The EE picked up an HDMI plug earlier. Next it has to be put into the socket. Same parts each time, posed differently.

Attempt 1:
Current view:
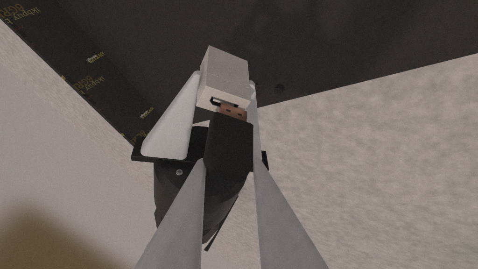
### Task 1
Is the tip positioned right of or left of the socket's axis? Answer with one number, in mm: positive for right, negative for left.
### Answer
4.7

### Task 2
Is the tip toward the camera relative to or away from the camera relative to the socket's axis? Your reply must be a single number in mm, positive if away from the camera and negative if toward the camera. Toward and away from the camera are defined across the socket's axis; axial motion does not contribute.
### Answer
3.1

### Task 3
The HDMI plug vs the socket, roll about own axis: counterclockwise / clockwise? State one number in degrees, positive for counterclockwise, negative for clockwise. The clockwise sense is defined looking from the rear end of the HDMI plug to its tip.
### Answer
2

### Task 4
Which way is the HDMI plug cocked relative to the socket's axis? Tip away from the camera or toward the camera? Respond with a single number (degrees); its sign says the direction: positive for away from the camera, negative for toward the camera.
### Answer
2

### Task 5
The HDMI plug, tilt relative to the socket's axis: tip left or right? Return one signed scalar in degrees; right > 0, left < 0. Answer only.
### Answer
5

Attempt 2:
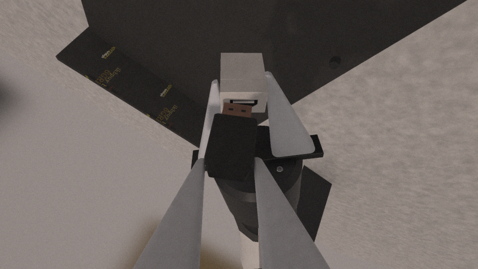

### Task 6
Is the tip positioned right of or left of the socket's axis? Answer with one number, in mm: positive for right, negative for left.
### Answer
-3.0

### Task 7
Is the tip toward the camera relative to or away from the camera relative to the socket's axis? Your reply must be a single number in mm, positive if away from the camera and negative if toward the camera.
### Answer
-1.8

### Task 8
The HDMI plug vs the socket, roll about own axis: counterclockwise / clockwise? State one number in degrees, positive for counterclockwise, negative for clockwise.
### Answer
-2

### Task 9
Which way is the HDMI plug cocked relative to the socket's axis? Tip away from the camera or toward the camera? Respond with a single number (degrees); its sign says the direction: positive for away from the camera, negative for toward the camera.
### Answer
-2

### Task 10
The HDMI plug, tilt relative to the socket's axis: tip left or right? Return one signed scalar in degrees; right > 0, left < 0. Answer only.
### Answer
9

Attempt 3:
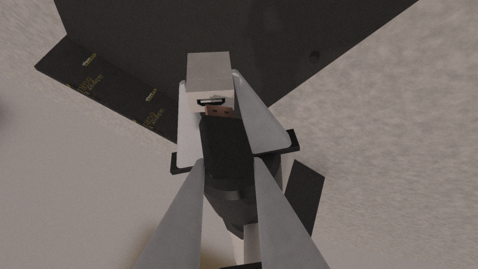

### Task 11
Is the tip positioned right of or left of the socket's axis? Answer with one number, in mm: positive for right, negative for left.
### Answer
3.2

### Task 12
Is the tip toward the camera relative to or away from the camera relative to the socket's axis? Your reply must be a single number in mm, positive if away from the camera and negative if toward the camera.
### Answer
-0.6

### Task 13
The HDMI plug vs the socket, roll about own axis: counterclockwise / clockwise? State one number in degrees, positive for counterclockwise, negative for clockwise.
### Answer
-20

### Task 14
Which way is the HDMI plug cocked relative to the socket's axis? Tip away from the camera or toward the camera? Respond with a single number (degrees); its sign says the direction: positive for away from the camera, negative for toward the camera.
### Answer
0

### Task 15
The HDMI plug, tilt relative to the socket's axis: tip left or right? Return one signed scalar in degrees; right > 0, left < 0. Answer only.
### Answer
-6

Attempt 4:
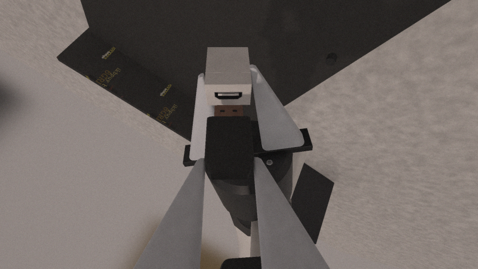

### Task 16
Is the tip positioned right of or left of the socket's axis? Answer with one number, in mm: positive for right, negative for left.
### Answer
0.0

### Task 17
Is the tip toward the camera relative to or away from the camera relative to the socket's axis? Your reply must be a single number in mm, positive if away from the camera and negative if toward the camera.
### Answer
0.0

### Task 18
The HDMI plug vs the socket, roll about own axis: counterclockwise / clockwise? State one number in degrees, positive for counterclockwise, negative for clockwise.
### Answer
0

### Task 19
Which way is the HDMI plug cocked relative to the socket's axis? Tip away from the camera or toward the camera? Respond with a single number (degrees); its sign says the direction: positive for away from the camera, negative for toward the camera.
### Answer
0

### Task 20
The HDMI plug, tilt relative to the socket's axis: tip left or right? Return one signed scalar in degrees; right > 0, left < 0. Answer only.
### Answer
0

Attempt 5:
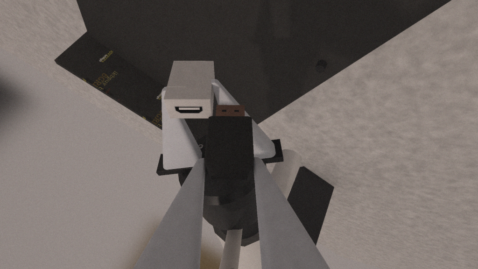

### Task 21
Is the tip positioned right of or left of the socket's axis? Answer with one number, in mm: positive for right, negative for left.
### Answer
21.5

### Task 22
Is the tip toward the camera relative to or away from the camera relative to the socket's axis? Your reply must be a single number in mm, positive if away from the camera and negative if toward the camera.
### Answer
-9.3

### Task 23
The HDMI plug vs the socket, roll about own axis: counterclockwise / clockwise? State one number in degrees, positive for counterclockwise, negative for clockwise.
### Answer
0

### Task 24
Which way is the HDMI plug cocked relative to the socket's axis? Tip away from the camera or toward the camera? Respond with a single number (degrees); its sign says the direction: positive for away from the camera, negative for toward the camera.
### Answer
-1

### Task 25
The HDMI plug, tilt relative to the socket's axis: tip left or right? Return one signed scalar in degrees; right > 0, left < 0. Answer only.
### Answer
1
